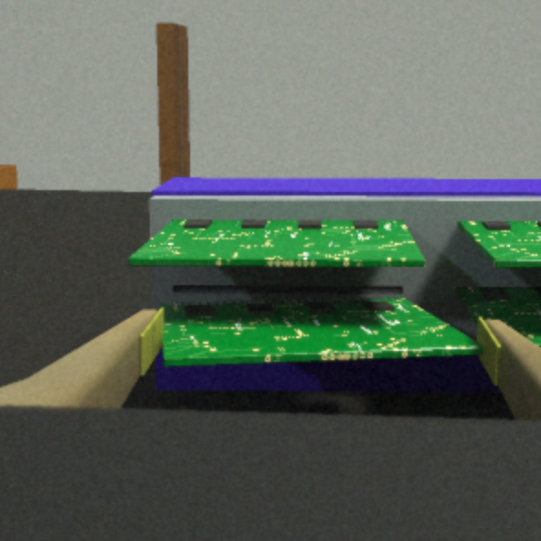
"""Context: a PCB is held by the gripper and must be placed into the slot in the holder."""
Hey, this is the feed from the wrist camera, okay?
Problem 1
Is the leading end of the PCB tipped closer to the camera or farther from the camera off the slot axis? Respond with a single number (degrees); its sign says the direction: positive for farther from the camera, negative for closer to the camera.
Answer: 7
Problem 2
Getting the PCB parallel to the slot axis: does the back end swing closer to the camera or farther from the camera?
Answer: farther
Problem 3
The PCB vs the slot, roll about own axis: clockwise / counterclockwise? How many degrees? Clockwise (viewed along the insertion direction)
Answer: clockwise, 1 deg
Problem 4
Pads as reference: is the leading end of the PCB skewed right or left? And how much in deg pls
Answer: left, 12 deg
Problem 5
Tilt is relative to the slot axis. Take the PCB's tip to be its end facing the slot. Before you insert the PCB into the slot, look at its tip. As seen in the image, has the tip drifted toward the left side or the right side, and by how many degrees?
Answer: The left side, 11 degrees
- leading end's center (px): [285, 302]
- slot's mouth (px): [287, 289]
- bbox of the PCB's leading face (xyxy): [165, 297, 398, 308]
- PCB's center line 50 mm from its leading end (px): [330, 355]
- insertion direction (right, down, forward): [0.01, -0.12, 0.99]
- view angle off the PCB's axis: 15 deg
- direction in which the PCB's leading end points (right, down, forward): [-0.21, -0.04, 0.98]
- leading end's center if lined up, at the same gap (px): [285, 302]
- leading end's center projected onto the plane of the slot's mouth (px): [287, 289]
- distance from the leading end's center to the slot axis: 0 mm
